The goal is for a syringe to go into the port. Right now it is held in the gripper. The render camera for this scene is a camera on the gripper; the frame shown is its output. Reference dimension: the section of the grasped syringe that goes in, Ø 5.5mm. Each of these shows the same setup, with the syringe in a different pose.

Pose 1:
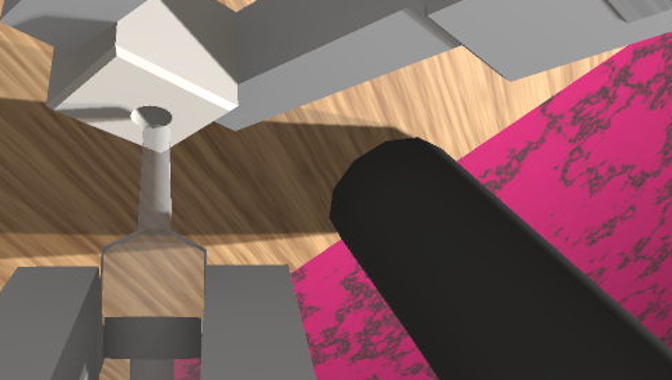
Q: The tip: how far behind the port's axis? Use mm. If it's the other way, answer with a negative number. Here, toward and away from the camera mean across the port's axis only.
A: -1.3

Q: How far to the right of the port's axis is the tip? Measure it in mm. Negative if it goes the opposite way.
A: 1.0

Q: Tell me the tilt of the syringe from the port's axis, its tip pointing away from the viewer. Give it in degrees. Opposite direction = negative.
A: -13

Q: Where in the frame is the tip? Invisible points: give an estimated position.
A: (156, 129)

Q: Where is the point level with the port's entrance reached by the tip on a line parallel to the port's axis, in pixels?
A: (157, 113)

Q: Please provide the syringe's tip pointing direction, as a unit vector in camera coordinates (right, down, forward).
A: [0.00, -0.97, 0.25]

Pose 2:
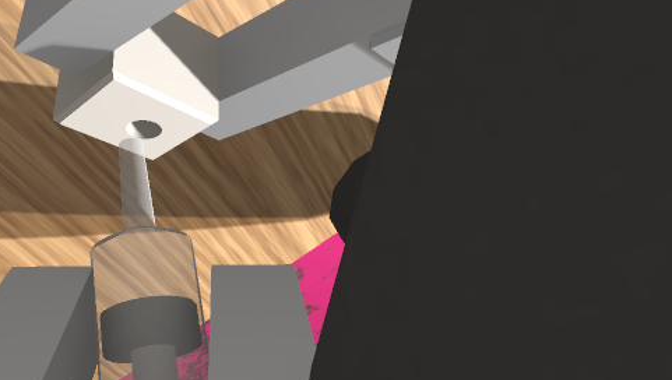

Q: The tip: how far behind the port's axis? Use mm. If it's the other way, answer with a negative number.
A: -9.3

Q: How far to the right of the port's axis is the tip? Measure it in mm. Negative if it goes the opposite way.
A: -2.4

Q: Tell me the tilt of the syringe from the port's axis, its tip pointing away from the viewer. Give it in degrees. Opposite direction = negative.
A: 2

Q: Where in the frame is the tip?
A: (130, 144)

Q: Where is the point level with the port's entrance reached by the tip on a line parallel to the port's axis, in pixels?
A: (133, 103)

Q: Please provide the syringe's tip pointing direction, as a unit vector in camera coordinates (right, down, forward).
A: [-0.14, -0.86, 0.48]

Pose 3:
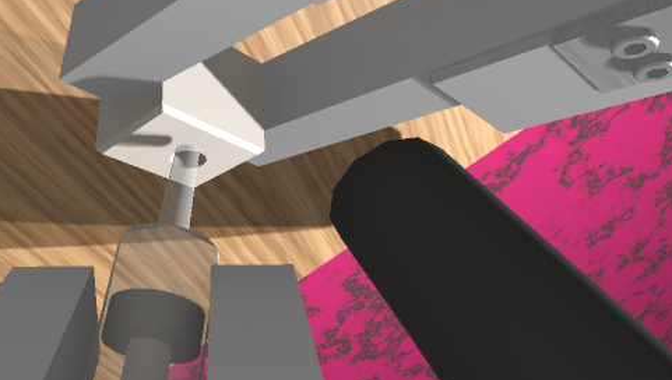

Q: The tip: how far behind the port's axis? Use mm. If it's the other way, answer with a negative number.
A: -7.0

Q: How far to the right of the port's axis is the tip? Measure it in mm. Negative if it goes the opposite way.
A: -0.2

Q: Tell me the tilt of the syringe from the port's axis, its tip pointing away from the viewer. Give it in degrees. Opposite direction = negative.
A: 7

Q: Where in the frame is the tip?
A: (187, 152)

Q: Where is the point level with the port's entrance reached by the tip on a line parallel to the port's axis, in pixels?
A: (187, 141)

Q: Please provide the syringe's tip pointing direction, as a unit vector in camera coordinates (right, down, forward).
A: [0.14, -0.81, 0.57]

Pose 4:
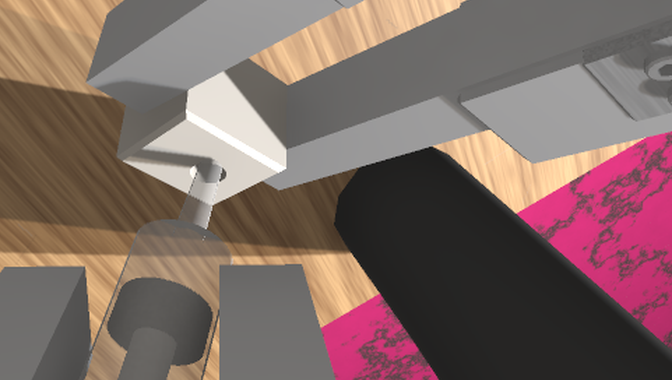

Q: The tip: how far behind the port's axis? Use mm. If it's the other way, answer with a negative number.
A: -3.5

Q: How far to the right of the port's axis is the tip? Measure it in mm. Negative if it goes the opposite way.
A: 0.4

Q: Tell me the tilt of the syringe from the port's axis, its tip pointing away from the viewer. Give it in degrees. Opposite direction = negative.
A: 10

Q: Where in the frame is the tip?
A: (210, 166)

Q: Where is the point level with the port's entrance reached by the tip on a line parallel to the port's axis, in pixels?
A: (211, 163)

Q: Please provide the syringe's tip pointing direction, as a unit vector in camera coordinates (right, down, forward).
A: [0.24, -0.71, 0.67]

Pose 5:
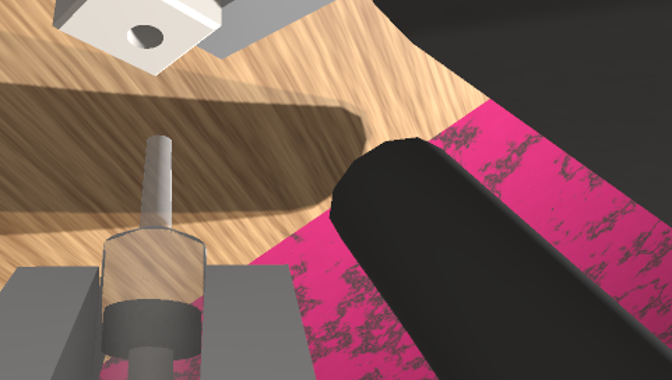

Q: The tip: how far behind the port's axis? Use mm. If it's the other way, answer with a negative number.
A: 0.1

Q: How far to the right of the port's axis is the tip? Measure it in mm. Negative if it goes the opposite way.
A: 3.5

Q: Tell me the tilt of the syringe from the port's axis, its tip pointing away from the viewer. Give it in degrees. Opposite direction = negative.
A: 0

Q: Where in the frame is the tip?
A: (159, 141)

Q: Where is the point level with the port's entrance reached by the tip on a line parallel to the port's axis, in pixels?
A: (163, 38)

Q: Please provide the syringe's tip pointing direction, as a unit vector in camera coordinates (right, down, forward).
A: [0.00, -0.88, 0.47]

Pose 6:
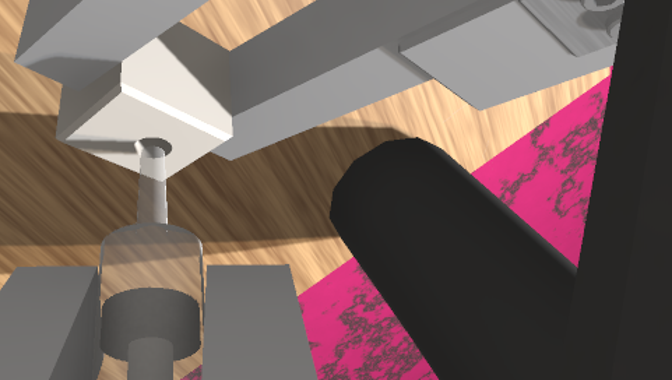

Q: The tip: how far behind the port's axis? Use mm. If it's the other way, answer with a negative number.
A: -0.1

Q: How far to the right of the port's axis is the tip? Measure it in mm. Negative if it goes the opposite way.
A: 0.0

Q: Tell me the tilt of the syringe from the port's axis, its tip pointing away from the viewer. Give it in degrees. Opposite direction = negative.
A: 6

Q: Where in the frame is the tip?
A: (152, 153)

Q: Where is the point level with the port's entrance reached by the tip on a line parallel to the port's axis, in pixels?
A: (152, 147)

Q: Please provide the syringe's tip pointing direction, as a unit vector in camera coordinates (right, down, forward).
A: [-0.04, -0.80, 0.60]
